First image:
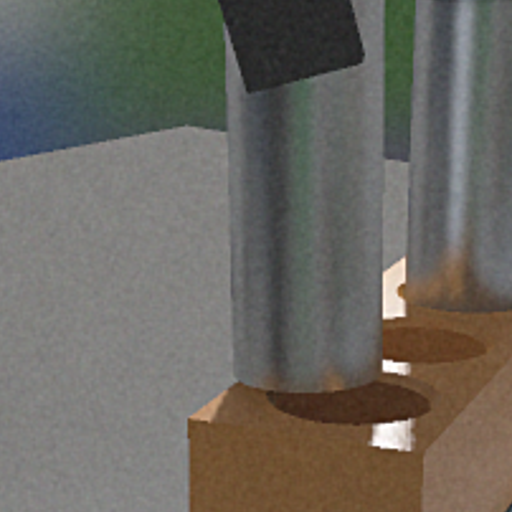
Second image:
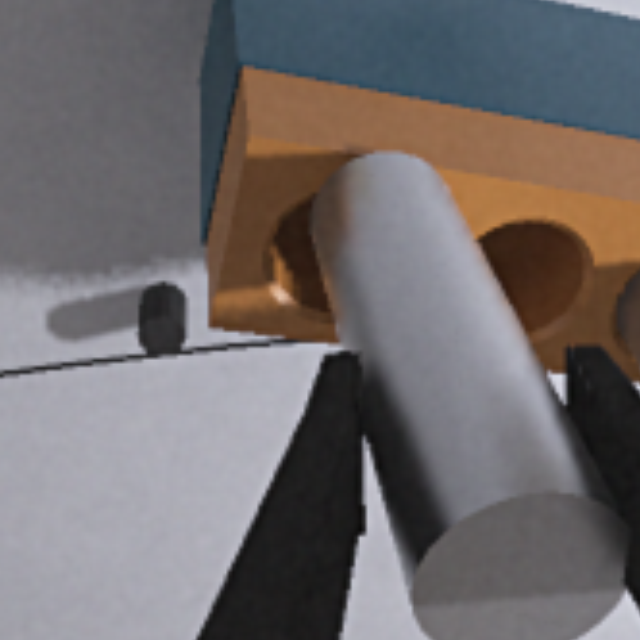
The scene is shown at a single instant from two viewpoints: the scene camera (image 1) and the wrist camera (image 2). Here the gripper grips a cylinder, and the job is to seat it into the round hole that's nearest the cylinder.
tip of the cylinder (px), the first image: x=307, y=371
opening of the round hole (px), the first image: x=353, y=395
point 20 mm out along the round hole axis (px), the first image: x=355, y=299
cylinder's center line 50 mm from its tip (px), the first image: x=305, y=125
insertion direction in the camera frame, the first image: [0.01, 0.93, 0.37]
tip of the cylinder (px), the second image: x=381, y=218
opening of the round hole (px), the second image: x=342, y=258
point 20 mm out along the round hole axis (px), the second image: x=353, y=310
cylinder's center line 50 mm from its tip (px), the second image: x=434, y=352
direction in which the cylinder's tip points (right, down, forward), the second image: [-0.16, -0.52, 0.84]
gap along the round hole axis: 1.8 mm
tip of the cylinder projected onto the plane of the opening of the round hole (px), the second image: x=380, y=214
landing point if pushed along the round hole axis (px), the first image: x=307, y=380

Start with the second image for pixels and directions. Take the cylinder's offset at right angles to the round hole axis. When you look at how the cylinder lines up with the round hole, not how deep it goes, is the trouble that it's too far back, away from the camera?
No

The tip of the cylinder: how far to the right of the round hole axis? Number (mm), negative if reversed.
10.2

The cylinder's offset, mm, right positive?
10.2 mm

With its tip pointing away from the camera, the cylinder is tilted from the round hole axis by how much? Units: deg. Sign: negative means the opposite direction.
1

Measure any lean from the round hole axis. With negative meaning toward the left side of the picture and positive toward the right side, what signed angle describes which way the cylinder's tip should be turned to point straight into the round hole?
+3°

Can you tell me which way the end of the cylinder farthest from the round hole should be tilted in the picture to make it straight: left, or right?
Left

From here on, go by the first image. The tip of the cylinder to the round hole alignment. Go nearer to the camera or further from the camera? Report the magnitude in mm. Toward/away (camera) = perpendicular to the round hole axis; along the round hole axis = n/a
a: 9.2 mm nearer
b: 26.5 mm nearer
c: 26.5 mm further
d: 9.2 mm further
a

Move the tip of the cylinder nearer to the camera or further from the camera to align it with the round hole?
nearer
